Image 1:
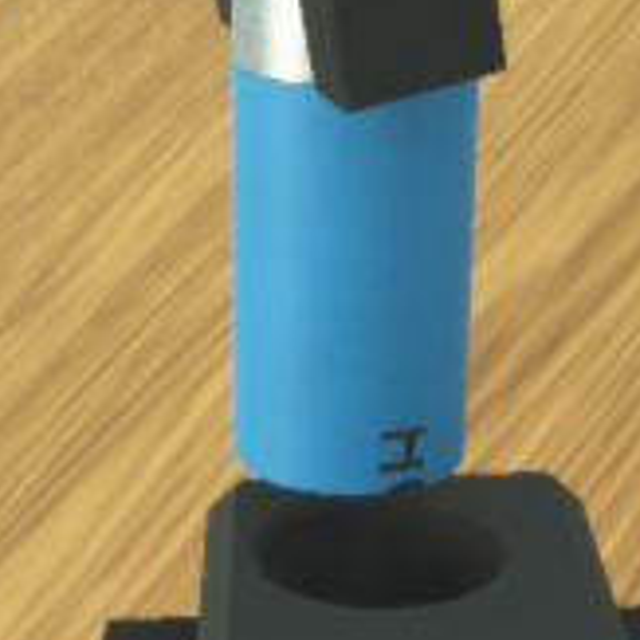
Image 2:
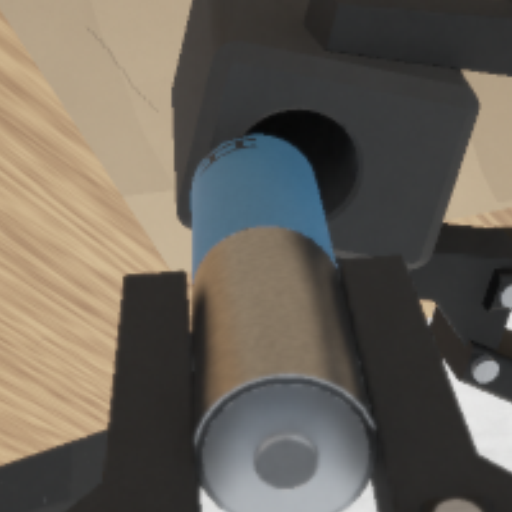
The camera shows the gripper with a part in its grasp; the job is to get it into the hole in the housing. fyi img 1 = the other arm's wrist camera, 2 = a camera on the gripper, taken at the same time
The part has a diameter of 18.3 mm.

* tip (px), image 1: [348, 453]
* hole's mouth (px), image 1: [383, 545]
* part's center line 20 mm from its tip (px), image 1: [353, 208]
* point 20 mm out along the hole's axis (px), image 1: [381, 301]
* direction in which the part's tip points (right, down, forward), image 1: [-0.01, 0.94, 0.34]
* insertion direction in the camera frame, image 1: [0.02, 0.93, 0.38]
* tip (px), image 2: [254, 192]
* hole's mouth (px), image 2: [295, 170]
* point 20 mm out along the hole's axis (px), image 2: [310, 232]
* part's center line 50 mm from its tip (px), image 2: [276, 375]
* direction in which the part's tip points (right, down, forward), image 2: [-0.01, -0.35, 0.93]
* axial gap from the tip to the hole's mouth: 5 mm
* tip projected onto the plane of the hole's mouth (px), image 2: [251, 177]
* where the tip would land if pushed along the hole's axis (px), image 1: [349, 512]
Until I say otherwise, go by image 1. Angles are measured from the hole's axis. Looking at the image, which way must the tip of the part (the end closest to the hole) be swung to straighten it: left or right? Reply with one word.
right
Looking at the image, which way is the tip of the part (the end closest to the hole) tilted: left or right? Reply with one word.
left
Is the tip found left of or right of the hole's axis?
left
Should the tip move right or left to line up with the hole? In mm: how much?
right, 3 mm
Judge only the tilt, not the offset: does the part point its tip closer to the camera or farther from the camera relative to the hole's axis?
closer
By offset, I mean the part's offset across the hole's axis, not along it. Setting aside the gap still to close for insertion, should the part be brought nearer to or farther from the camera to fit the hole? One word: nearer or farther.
nearer
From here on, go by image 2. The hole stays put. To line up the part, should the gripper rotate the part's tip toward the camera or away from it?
Rotate the tip 2.4° toward the camera.
